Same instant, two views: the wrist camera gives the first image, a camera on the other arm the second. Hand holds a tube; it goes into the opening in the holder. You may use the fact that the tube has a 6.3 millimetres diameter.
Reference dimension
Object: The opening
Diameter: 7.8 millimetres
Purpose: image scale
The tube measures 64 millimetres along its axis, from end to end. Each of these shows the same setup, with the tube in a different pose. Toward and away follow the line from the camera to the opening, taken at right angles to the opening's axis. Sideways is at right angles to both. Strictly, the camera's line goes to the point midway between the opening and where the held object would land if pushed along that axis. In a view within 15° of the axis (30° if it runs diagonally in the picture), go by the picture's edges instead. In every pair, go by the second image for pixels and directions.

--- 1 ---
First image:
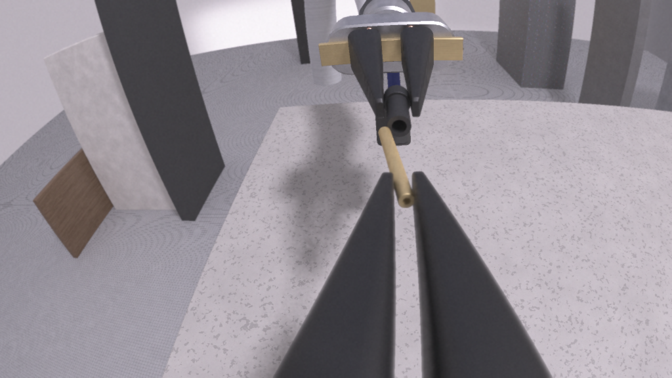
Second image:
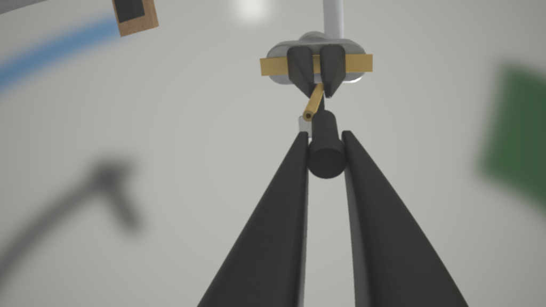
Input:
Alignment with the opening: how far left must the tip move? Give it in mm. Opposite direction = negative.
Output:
-8
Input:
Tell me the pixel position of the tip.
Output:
(308, 116)
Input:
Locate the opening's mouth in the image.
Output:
(323, 120)

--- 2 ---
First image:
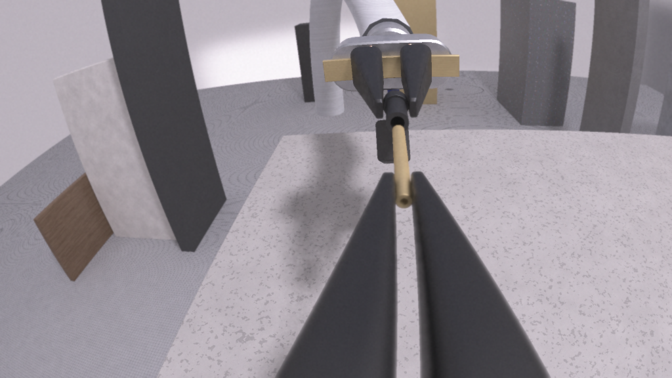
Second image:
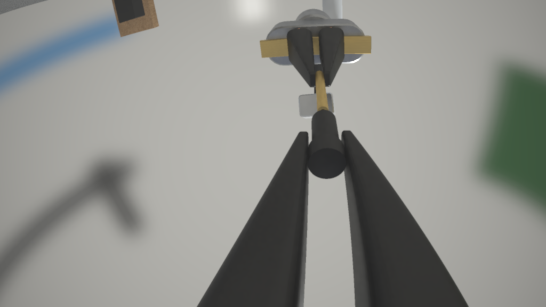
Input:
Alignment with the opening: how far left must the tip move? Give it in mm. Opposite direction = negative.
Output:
0
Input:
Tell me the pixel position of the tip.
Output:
(323, 111)
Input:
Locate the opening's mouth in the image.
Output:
(323, 120)

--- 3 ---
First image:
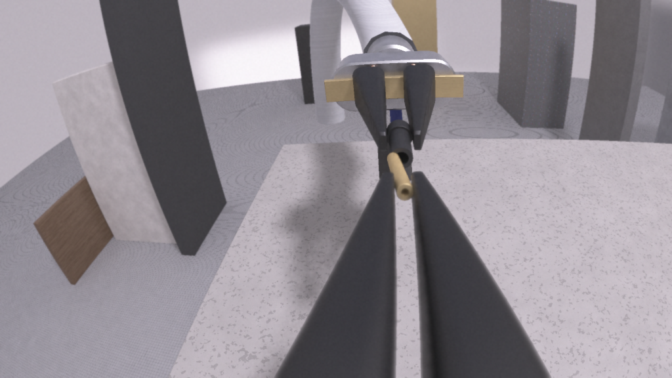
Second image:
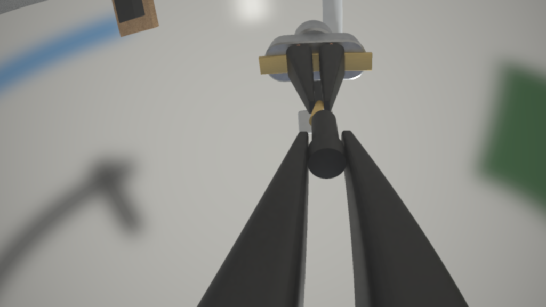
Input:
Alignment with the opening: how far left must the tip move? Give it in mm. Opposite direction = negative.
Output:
-5
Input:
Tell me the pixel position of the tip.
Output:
(314, 121)
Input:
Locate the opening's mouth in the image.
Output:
(323, 120)

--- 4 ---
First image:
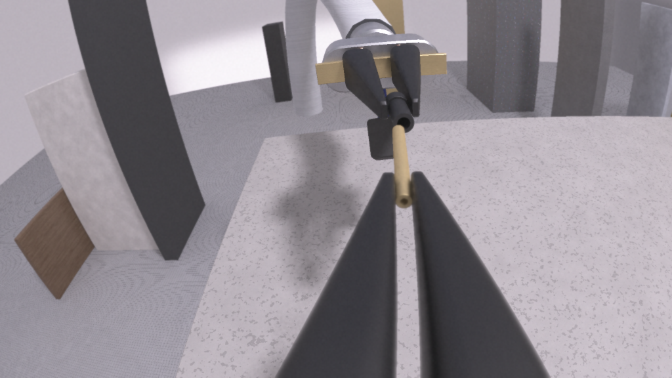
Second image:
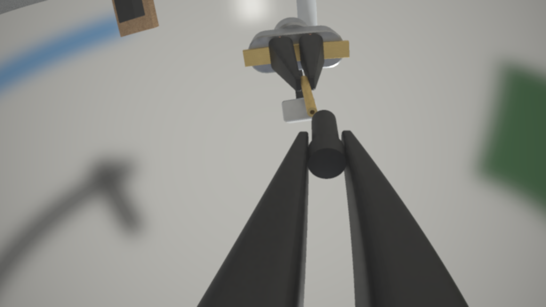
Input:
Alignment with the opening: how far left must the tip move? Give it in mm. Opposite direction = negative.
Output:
-6
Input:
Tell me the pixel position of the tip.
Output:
(312, 112)
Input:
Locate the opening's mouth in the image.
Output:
(323, 120)

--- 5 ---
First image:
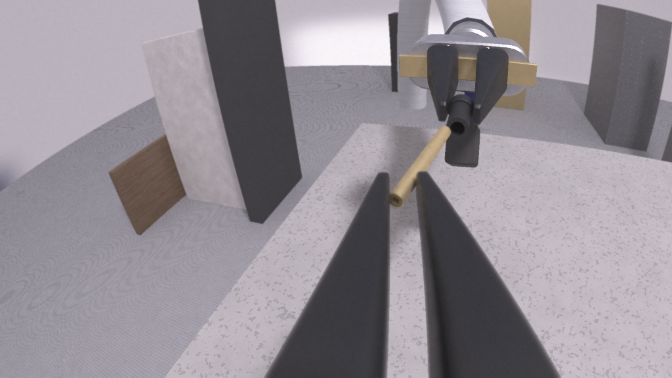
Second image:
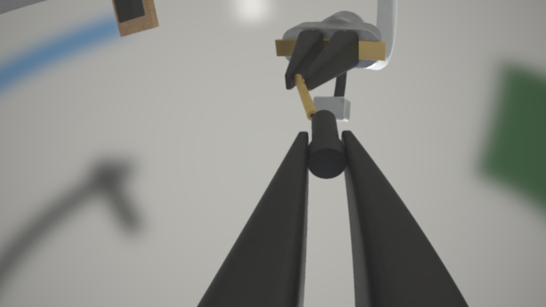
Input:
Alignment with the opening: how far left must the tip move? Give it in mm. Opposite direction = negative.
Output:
-6
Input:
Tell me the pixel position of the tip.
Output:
(312, 115)
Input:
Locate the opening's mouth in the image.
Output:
(323, 120)

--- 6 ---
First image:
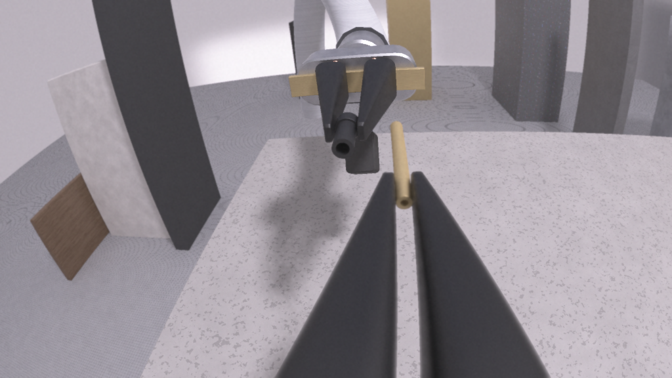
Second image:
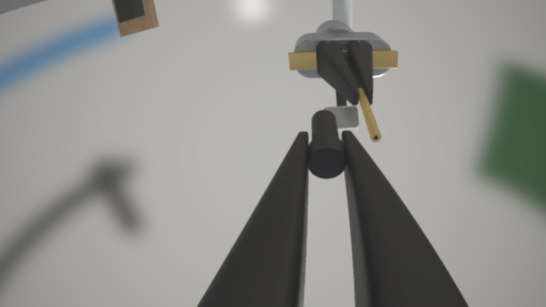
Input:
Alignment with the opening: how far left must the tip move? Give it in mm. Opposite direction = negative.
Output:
+25
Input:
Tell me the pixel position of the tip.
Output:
(376, 137)
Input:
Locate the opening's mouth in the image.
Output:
(323, 120)
